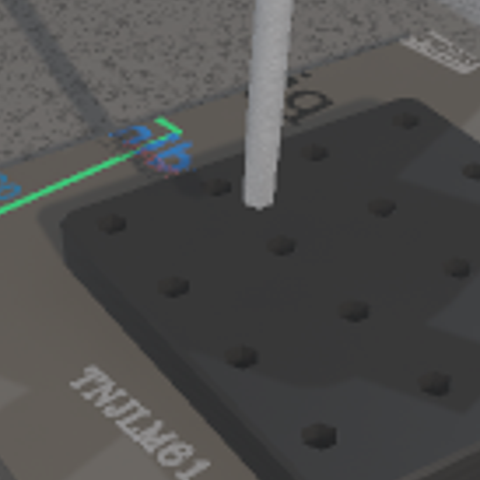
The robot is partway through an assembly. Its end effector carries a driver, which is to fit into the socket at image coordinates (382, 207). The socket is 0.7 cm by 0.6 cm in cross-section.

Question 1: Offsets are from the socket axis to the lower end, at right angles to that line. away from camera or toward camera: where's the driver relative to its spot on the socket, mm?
toward camera, 24 mm
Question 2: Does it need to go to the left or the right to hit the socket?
right
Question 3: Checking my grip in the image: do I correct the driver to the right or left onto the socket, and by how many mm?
Right, 24 mm
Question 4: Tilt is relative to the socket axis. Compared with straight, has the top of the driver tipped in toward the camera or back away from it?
It has tipped 4.5 degrees in toward the camera.
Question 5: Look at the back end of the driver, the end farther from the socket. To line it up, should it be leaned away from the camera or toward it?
Away
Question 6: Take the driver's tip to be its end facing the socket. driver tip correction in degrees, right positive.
3.0
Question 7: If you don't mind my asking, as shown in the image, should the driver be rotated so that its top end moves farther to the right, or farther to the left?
Its top end should move 3.0° farther to the left.
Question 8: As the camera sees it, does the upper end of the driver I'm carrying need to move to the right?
No
